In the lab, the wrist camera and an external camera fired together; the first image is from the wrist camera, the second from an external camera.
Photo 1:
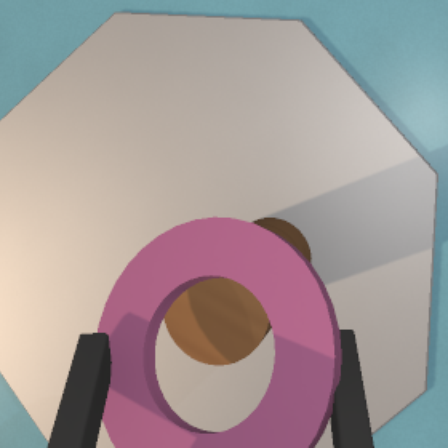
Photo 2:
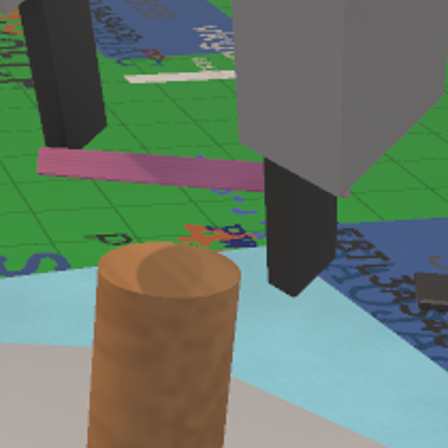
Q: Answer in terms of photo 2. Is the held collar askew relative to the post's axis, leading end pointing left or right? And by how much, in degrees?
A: Left, 1 deg
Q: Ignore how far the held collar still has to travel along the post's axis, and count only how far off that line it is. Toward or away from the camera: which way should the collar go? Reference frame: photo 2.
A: Away from the camera
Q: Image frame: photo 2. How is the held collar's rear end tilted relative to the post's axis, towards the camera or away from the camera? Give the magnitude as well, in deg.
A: Away, 20 deg
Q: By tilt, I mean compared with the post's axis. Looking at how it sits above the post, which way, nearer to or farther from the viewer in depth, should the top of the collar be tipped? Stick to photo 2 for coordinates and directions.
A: Toward the viewer
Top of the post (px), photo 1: (215,308)
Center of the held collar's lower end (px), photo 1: (217,352)
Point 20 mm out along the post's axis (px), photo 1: (183,336)
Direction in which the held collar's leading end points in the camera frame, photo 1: [0.38, 0.35, 0.85]
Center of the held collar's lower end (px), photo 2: (189,185)
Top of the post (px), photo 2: (168,268)
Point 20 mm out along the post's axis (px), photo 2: (178,149)
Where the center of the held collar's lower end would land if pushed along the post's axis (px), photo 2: (181,284)
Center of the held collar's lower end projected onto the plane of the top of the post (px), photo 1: (239,327)
